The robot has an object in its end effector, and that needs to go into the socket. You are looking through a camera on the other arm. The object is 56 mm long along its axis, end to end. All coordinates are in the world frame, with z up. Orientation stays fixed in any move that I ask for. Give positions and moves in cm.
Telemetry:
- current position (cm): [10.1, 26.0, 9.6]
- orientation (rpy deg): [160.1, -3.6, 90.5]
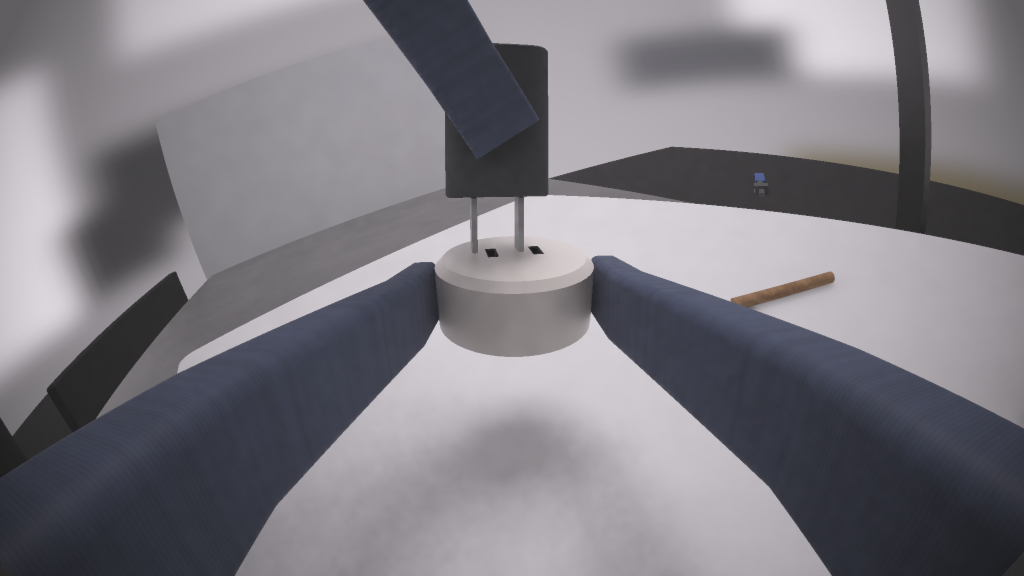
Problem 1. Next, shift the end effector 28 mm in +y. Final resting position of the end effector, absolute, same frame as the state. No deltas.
[10.1, 28.8, 9.6]
